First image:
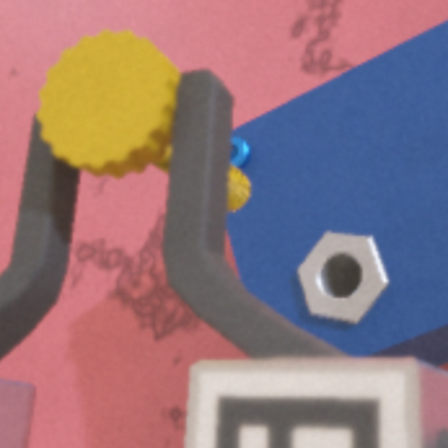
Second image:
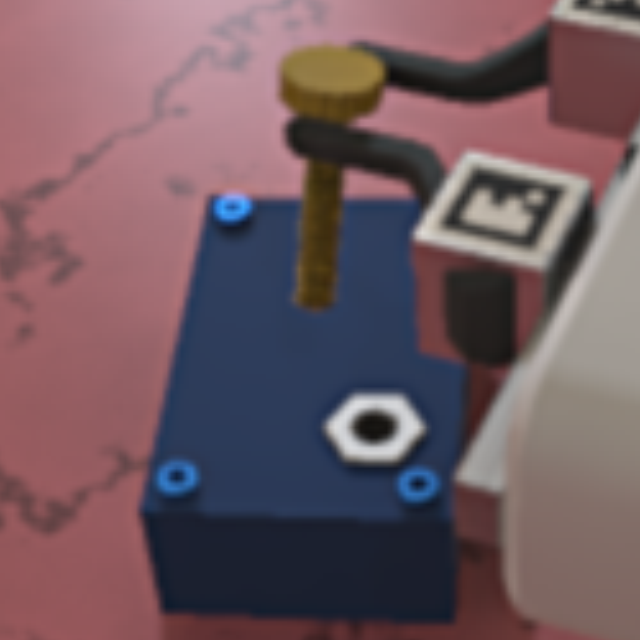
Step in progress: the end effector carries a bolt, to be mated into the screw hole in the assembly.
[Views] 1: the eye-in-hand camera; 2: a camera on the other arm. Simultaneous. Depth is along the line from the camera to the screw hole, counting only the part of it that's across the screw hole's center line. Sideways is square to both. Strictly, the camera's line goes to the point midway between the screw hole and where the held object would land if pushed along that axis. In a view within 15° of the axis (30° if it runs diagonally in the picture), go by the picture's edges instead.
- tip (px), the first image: [231, 191]
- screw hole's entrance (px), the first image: [339, 275]
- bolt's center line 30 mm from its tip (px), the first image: [139, 124]
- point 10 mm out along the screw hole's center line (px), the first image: [314, 262]
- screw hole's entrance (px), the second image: [374, 426]
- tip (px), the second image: [315, 300]
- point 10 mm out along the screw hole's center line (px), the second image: [371, 382]
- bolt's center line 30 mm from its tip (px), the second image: [328, 123]
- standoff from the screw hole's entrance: 29.1 mm
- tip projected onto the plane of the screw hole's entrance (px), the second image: [328, 435]
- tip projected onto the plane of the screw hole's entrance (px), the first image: [315, 241]
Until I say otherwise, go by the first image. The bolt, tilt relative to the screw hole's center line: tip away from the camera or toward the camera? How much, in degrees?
away, 11°
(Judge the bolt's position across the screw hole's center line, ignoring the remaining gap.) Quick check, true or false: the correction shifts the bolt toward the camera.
True
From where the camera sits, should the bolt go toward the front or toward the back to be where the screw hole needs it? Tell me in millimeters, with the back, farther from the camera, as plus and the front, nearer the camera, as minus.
-6.8 mm
